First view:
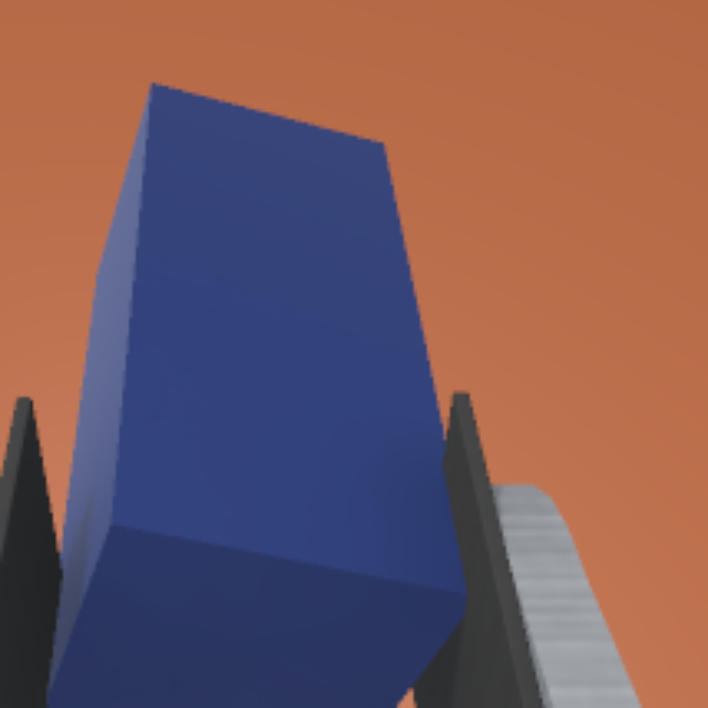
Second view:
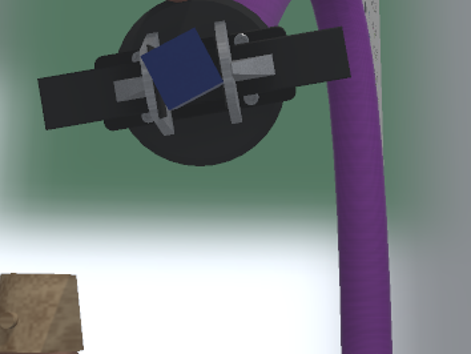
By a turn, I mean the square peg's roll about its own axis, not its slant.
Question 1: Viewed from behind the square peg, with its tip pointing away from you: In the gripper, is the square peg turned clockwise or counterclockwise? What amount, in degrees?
18 degrees clockwise

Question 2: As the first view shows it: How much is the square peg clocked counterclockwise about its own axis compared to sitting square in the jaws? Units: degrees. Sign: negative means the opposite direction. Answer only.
-18

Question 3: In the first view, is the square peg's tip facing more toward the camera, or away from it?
Away

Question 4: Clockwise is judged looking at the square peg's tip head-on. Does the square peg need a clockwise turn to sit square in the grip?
Yes

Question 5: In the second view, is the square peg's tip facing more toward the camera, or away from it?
Toward
